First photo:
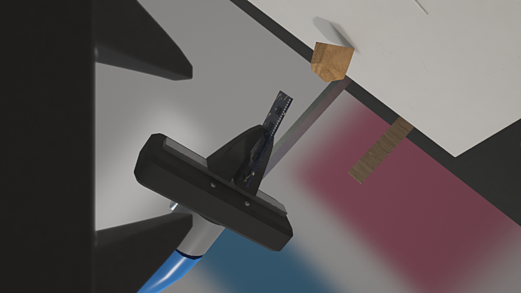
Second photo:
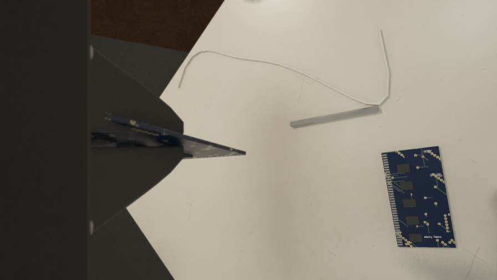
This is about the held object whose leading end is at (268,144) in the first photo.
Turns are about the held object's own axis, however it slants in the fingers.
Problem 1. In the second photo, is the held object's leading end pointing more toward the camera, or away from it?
away
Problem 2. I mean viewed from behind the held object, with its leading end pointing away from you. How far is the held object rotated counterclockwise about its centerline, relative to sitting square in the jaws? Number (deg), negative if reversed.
-9
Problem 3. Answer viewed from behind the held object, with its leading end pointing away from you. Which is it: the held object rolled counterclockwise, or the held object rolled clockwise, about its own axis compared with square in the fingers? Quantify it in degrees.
9 degrees clockwise
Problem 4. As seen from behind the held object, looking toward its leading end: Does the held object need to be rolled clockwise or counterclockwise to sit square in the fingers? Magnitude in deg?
9 degrees counterclockwise
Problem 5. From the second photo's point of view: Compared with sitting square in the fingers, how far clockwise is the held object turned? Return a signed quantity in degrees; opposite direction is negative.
9
